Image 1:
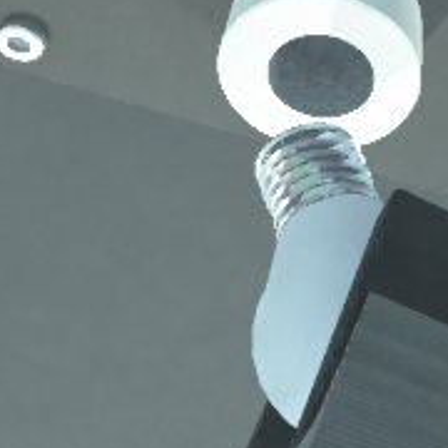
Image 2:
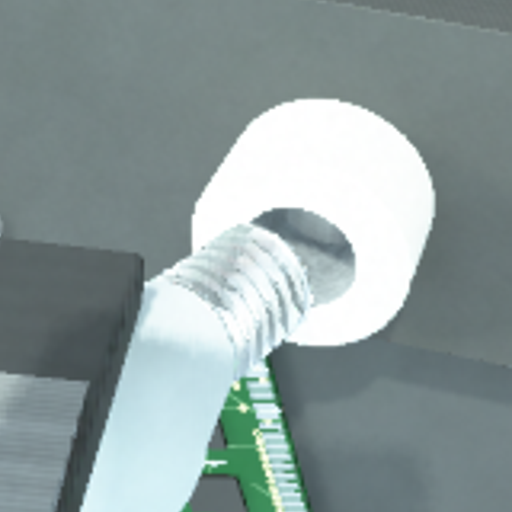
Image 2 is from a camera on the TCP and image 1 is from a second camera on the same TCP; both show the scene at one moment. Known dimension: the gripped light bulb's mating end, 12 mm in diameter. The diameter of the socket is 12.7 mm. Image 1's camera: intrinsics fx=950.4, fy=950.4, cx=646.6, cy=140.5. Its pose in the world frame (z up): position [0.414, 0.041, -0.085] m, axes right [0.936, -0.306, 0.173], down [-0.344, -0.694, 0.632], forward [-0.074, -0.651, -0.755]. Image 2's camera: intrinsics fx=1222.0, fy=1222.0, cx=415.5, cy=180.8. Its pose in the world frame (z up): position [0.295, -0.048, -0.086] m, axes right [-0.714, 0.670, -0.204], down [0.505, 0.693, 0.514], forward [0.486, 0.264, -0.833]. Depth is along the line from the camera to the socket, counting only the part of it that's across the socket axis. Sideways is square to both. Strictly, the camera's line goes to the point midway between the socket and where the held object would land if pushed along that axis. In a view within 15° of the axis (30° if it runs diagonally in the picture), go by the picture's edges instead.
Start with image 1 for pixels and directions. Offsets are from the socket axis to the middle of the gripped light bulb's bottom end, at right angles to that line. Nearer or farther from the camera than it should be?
farther
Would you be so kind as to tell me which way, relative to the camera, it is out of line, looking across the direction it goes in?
Away from the camera
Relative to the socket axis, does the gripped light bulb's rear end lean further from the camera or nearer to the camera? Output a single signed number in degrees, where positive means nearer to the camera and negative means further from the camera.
-4
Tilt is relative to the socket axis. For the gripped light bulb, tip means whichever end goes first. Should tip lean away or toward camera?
away
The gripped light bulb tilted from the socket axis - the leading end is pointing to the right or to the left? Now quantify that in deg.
left, 20°
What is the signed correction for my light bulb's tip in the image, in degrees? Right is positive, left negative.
20°
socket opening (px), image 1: (321, 77)
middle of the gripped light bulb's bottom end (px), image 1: (306, 155)
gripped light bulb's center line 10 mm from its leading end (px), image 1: (329, 218)
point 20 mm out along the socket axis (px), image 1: (305, 185)
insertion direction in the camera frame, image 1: [-0.17, -0.63, 0.76]
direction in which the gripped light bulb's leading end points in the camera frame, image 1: [-0.46, -0.70, 0.56]
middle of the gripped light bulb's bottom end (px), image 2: (266, 276)
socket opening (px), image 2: (298, 257)
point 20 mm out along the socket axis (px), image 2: (236, 382)
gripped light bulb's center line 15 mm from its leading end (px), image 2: (158, 358)
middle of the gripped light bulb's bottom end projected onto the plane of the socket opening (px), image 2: (295, 221)
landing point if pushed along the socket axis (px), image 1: (314, 106)
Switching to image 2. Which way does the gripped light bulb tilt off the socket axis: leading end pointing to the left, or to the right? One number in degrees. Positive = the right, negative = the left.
19
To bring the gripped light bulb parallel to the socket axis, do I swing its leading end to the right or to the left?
left
